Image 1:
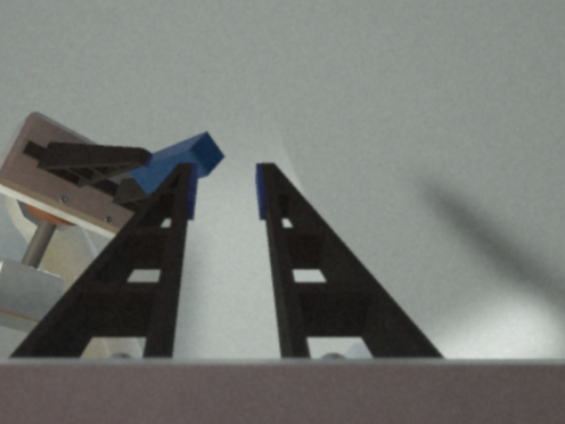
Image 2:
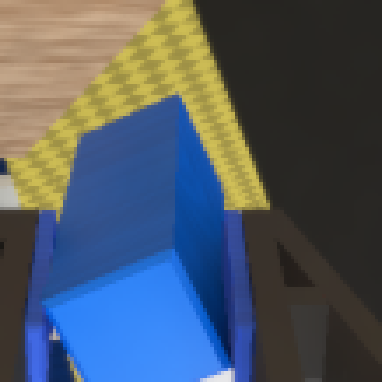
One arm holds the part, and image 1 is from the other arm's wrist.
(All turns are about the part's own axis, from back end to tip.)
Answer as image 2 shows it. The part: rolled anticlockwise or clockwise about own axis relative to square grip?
anticlockwise
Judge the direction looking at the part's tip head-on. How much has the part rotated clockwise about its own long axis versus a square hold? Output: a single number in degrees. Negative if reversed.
25
